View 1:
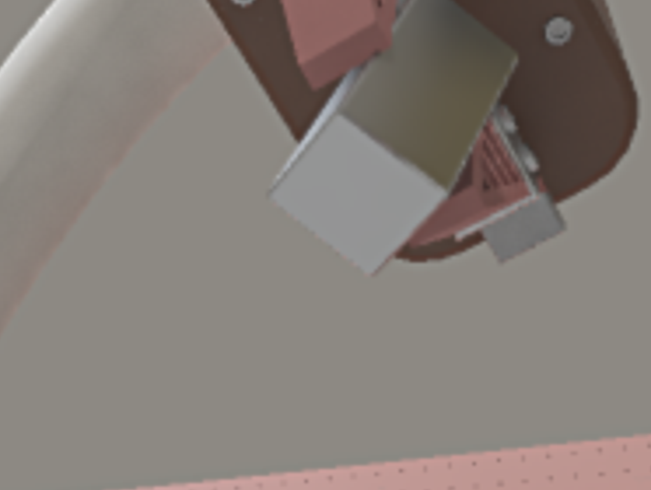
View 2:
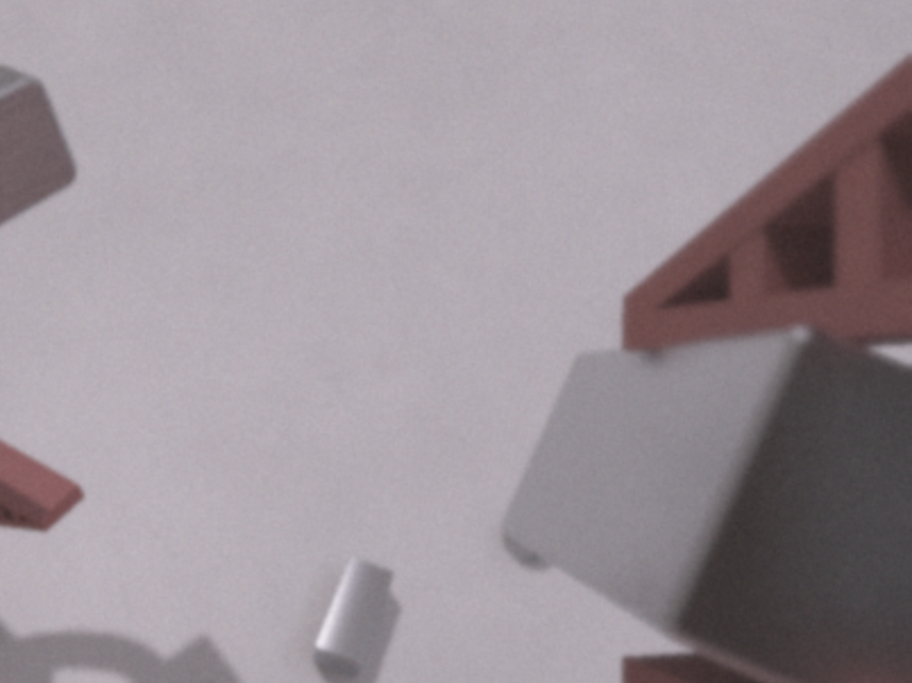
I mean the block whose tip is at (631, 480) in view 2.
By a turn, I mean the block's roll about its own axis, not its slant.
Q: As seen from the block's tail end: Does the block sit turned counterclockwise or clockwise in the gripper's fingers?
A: Clockwise
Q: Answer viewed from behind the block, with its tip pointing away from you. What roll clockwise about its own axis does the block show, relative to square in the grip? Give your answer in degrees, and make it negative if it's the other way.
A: 23
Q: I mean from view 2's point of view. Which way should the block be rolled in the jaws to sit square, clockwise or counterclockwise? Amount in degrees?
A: Counterclockwise, 23°
